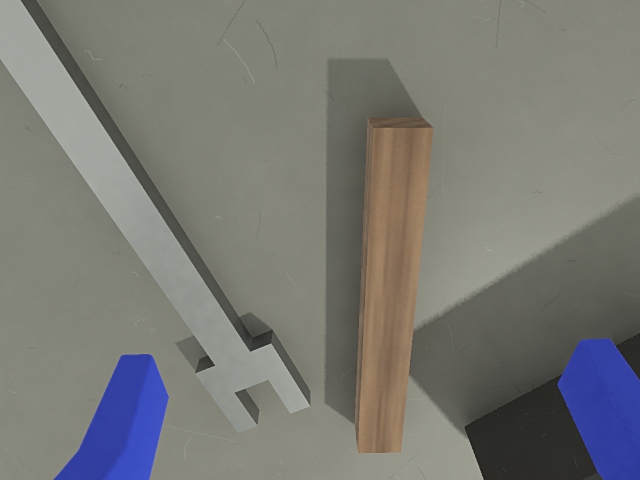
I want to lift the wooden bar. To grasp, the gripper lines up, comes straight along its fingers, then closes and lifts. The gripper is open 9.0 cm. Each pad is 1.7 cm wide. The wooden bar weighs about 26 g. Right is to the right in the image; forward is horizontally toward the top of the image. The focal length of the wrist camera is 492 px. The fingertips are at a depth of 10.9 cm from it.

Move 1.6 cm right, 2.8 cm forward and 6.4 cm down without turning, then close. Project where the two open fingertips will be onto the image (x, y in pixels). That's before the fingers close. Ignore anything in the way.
(254, 167) and (541, 158)

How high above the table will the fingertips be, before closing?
2.1 cm

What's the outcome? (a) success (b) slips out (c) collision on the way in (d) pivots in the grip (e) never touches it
e

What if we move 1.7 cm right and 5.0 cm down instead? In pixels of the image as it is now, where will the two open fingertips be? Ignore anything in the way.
(258, 268) and (544, 258)

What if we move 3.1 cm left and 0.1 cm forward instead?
(18, 376) and (429, 362)

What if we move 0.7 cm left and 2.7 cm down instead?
(160, 310) and (493, 299)

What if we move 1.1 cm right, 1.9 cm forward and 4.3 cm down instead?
(231, 222) and (547, 212)
